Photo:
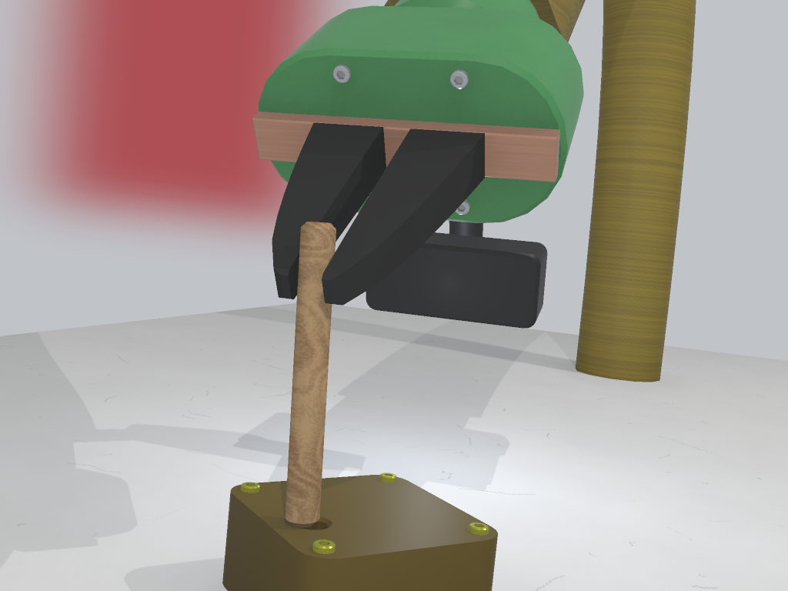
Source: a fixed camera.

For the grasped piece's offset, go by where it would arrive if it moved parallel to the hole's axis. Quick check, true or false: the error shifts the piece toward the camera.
True
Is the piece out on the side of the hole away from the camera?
No
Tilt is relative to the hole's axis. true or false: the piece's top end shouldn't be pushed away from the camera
false
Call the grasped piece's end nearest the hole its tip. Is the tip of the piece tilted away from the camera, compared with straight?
Yes
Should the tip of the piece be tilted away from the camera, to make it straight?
No
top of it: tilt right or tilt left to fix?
right
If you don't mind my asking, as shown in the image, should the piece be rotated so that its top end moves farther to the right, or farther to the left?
Its top end should move 2° farther to the right.
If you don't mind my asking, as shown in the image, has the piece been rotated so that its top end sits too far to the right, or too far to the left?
Its top end sits 2° too far to the left.
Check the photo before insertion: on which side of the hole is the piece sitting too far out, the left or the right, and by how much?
The left, 2.1 mm
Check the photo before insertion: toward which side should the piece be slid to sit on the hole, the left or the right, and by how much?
The right, 2.1 mm
